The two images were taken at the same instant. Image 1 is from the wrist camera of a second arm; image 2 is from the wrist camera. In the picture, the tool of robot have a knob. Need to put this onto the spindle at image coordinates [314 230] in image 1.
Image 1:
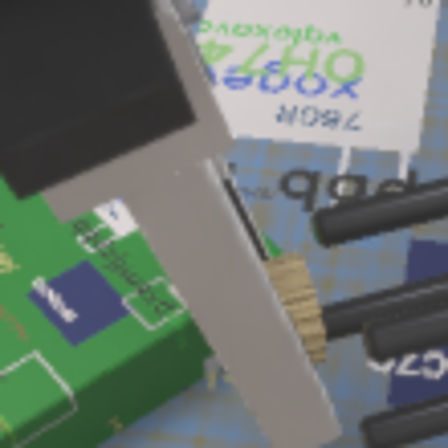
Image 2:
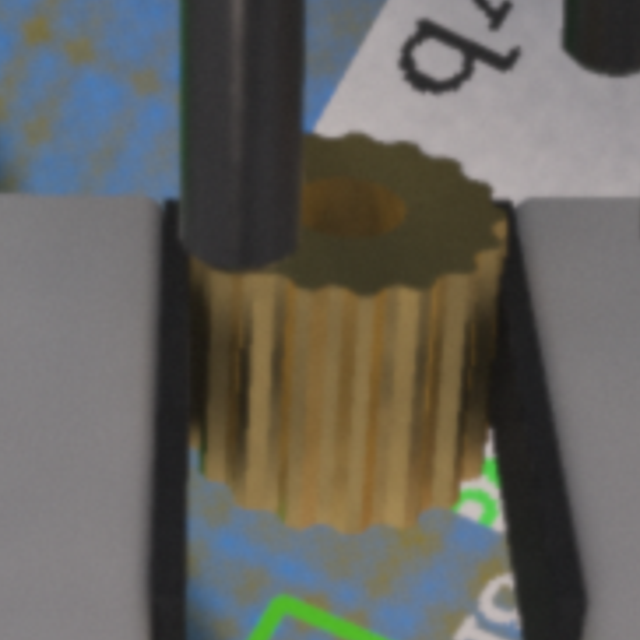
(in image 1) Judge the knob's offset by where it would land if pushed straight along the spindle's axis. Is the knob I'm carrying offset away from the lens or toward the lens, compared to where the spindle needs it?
It's offset away from the lens.

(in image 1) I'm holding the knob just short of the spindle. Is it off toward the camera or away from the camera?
It's off away from the camera.

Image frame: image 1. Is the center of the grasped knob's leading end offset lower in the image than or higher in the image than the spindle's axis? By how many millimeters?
11.7 mm lower

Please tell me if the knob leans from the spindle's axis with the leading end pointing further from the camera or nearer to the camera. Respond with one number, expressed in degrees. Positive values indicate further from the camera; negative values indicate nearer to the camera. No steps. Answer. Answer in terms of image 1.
-2

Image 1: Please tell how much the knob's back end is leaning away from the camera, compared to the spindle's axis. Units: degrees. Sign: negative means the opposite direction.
2

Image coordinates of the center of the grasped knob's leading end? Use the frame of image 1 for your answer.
[310, 306]

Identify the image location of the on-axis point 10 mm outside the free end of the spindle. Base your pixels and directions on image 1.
[254, 245]

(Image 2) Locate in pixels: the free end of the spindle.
[240, 252]

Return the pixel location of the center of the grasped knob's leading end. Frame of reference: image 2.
[347, 207]

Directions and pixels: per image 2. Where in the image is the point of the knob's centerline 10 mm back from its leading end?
[339, 354]

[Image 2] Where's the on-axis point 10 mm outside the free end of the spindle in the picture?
[239, 418]

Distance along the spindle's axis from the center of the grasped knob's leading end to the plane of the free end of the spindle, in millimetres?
3.0 mm

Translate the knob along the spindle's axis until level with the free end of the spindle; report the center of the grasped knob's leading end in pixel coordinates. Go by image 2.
[349, 160]

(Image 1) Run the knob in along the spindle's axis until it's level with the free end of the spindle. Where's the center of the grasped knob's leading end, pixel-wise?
[327, 301]

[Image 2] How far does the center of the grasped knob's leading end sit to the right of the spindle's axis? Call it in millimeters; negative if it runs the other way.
5.9

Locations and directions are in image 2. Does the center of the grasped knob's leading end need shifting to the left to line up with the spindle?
Yes
